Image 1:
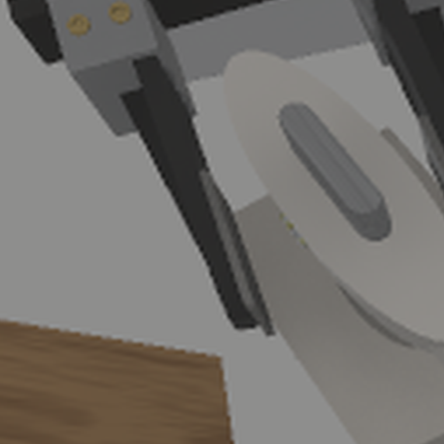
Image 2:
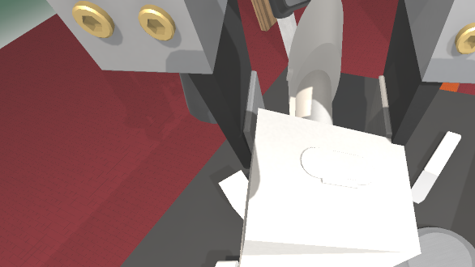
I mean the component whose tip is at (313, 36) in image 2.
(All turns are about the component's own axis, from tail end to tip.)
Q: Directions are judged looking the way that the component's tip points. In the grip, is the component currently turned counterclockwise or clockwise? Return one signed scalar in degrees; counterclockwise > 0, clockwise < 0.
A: -16
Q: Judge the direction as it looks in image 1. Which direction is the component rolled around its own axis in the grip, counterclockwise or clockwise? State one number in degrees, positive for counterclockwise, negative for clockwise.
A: 16
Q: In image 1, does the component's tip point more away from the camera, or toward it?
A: Toward
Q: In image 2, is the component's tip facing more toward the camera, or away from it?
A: Away
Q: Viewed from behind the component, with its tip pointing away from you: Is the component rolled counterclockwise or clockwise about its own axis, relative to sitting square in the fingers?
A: Clockwise
